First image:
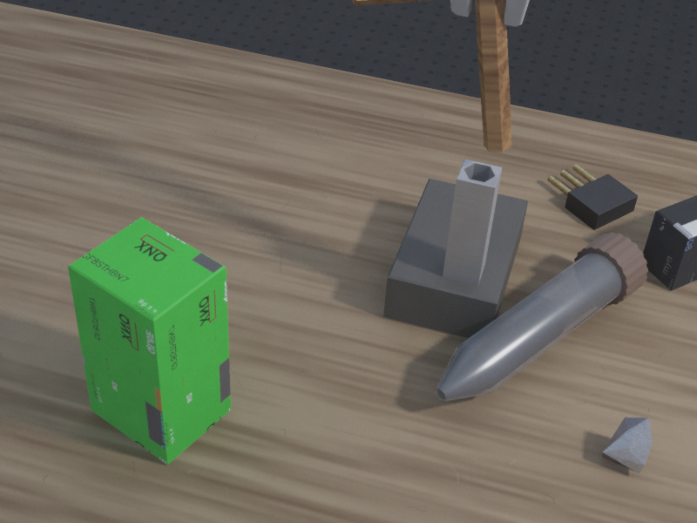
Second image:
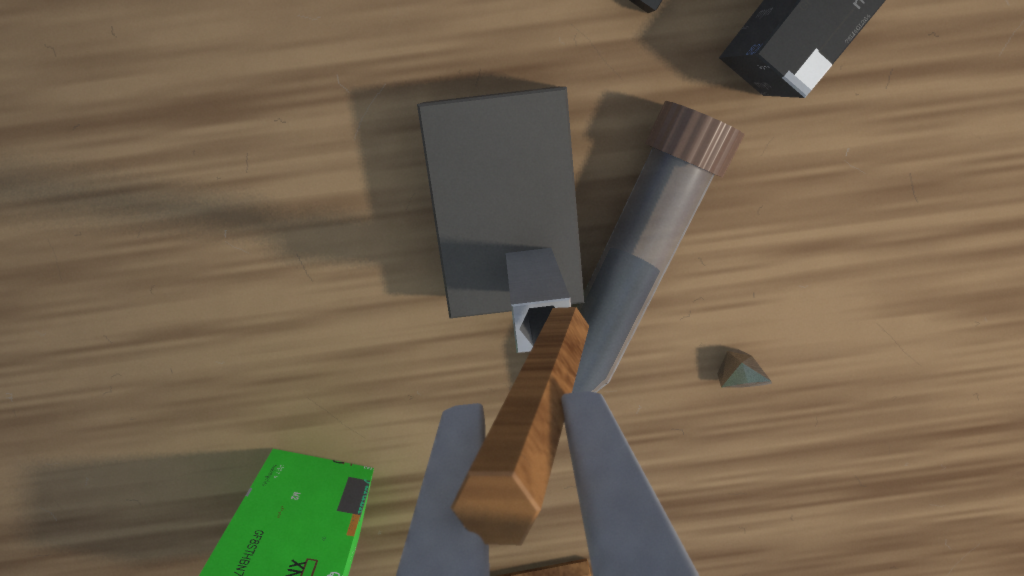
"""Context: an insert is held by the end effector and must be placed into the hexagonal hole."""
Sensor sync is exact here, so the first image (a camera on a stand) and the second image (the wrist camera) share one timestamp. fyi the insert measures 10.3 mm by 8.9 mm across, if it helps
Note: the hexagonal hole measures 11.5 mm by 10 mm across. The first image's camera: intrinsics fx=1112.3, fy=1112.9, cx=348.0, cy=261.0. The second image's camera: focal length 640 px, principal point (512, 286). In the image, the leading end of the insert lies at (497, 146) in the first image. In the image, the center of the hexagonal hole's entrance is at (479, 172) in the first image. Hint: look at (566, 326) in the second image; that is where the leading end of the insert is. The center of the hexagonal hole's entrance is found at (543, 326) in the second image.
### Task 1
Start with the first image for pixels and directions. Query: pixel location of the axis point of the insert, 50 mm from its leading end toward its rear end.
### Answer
(490, 10)
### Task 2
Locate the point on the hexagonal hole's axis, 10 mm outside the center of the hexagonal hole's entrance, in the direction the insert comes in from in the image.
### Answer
(483, 149)
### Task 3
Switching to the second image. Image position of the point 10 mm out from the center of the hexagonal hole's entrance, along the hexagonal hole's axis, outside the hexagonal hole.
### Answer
(547, 342)
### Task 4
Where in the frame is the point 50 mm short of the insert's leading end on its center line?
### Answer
(530, 418)
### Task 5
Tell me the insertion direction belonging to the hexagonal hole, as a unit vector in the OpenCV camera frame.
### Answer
[-0.04, -0.31, 0.95]
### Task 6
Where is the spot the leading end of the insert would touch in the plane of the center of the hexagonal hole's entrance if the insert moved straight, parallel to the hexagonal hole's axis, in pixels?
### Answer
(561, 310)
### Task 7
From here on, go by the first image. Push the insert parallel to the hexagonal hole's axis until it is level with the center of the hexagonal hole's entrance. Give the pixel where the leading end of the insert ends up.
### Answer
(494, 169)
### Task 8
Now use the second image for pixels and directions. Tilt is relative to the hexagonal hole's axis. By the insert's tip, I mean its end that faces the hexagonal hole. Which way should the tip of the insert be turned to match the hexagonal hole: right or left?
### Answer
Left
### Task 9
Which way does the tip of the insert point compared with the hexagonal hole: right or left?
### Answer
Right
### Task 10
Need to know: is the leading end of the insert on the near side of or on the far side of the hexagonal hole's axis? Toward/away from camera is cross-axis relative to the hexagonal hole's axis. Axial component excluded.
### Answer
near side
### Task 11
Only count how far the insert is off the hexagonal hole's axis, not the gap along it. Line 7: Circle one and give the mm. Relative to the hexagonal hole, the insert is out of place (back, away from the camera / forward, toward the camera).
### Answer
Forward, toward the camera, 2.7 mm
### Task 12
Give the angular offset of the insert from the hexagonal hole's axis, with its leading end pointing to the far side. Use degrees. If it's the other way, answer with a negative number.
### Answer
8.7
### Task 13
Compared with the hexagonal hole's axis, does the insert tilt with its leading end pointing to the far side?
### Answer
yes
